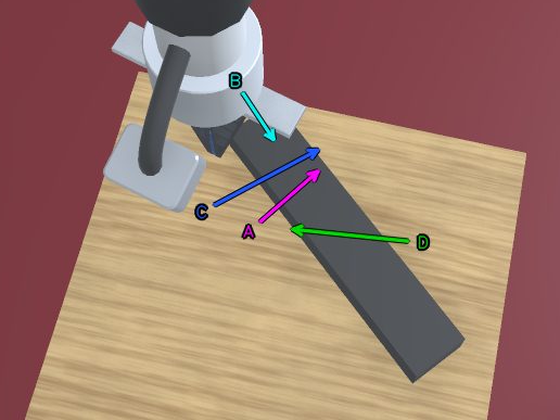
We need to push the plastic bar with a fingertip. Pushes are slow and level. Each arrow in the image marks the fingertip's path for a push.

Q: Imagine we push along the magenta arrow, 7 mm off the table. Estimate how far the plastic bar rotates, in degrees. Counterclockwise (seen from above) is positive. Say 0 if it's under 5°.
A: -24
